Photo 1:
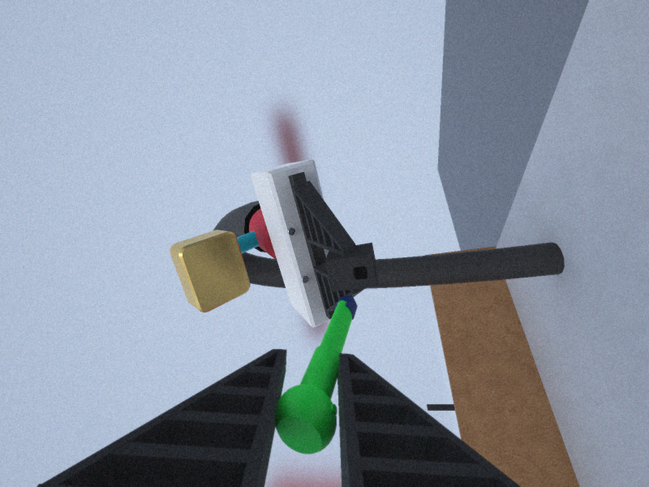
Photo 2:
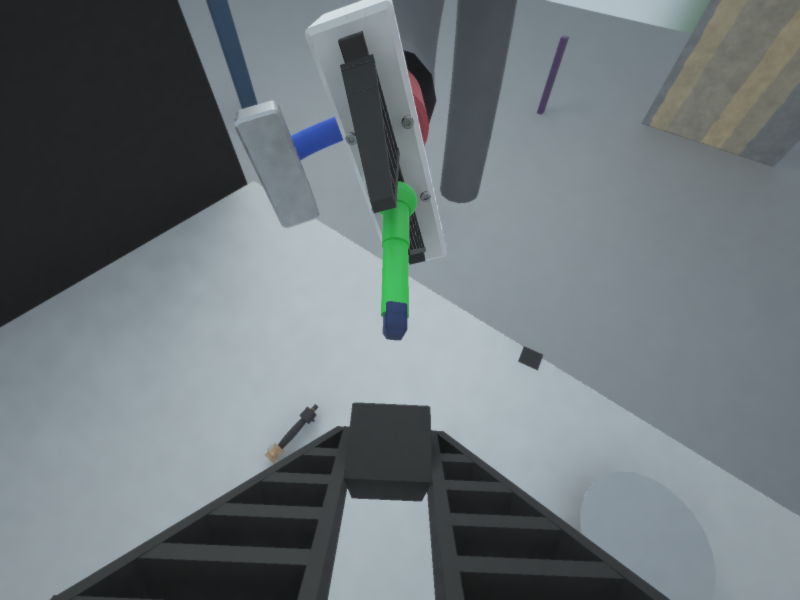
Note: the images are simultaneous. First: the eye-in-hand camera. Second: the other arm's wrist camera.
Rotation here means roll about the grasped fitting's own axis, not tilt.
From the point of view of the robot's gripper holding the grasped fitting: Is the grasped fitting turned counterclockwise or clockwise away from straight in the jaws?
Counterclockwise
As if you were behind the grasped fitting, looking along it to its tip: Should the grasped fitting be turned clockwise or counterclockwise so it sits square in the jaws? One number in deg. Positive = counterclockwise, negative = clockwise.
-30
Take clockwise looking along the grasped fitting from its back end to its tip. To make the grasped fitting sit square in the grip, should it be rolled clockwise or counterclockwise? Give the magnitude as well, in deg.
30° clockwise
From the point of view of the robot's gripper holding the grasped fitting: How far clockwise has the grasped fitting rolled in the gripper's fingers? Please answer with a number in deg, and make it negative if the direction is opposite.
-30
